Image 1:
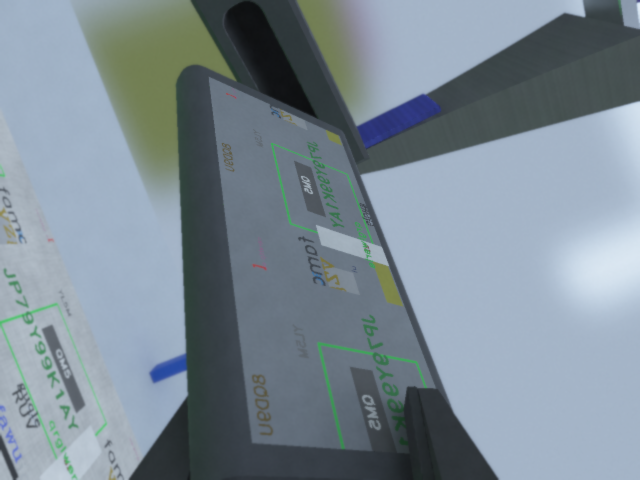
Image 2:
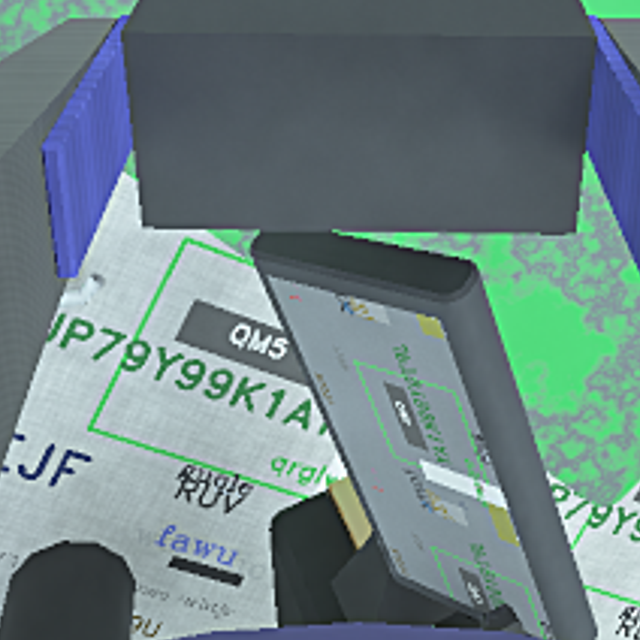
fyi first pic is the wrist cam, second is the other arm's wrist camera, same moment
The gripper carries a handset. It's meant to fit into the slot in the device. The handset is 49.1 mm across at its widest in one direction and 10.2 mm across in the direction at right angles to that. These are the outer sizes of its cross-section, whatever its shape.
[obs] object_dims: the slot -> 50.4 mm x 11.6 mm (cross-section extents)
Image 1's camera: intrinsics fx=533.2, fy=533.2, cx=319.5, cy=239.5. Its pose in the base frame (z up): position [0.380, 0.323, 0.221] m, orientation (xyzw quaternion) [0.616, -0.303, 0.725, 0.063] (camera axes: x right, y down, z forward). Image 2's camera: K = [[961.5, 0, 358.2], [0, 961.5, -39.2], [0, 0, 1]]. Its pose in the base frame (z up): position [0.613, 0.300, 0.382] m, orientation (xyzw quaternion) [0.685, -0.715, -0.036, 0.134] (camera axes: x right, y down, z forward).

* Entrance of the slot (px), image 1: (279, 87)
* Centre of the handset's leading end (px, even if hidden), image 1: (266, 113)
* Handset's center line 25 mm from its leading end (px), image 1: (280, 172)
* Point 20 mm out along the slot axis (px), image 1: (281, 107)
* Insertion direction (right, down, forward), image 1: [-0.08, -0.52, 0.85]
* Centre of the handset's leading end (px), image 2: (354, 254)
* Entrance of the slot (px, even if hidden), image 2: (355, 180)
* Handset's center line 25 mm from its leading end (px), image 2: (393, 355)
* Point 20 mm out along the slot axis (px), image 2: (355, 274)
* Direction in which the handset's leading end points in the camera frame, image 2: [-0.30, -0.88, -0.38]
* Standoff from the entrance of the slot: 0.019 m
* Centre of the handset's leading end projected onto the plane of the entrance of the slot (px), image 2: (353, 165)
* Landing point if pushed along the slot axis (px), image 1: (266, 93)

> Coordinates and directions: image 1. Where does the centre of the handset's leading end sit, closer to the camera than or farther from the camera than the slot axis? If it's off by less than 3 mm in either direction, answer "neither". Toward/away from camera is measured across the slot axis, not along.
neither

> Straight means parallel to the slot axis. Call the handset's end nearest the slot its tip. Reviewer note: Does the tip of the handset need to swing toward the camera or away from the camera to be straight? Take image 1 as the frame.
The tip needs to swing 16° away from the camera.

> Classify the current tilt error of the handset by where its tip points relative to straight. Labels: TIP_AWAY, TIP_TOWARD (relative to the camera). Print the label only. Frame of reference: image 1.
TIP_TOWARD

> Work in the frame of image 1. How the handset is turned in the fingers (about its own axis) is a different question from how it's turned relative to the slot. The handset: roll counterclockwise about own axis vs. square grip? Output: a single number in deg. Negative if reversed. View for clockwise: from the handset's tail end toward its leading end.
-33

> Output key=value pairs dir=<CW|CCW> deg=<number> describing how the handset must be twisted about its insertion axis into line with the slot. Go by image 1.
dir=CW deg=32

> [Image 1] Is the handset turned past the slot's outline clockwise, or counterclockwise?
counterclockwise

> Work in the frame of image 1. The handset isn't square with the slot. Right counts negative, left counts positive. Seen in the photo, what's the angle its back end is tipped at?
-7°

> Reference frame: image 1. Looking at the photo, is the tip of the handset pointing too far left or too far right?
It's pointing too far left.
